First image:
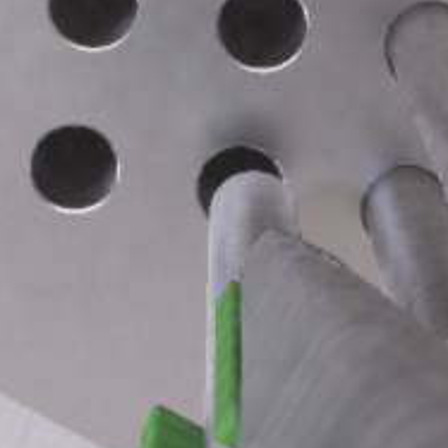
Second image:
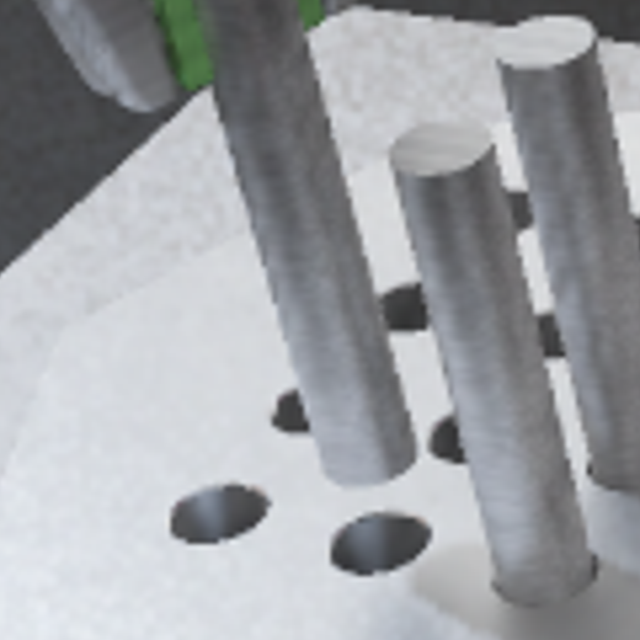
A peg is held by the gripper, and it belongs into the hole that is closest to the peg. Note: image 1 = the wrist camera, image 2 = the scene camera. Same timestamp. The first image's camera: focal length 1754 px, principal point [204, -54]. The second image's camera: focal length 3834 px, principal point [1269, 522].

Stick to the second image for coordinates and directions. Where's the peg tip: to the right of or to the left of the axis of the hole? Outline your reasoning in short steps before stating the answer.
Tip at [370, 458], hole at [379, 542]
Gap along the axis ≈ 7.4 mm
Pushed straight in, it lands at [393, 540]
Its miss has a component of 13.8 px right
Scale that way ≈ 14.09 px/mm
Offset = 13.8 / 14.09 = 1.0 mm
=> Right
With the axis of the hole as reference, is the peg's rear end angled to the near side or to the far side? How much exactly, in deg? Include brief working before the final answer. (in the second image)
If it were straight, the peg would be seen about 56° from end-on
It's seen about 56° from end-on
Its rear end leans 56 - 56 = 0°
=> 0 deg
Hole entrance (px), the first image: [240, 189]
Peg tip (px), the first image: [253, 213]
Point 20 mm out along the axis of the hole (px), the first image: [243, 273]
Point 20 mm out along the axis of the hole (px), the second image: [316, 315]
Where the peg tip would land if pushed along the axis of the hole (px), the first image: [251, 185]
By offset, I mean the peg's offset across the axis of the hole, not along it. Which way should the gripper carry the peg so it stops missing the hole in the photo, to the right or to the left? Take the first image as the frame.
It should carry it to the left.
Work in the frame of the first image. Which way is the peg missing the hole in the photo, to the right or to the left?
It's missing it to the right.
